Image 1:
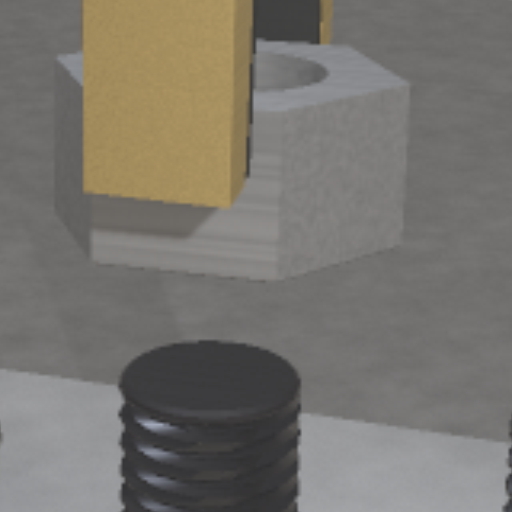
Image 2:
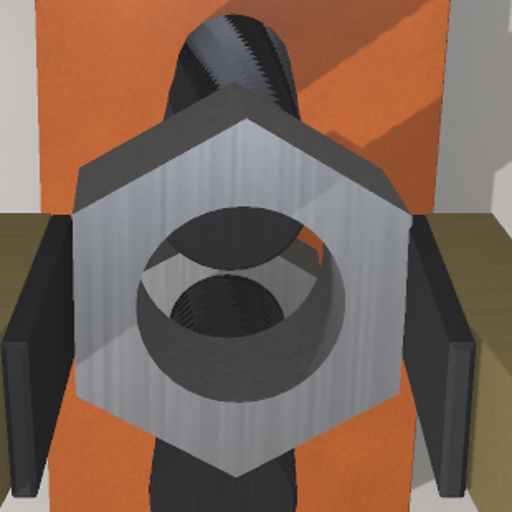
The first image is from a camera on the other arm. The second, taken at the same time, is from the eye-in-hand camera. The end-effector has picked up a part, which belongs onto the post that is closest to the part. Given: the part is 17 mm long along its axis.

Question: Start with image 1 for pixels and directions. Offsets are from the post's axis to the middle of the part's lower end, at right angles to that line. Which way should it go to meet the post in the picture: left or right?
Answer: Left
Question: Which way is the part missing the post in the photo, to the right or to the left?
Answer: It's missing it to the right.
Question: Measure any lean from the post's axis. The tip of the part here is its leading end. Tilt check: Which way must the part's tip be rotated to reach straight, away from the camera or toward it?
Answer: The tip must be rotated 3.8° away from the camera.
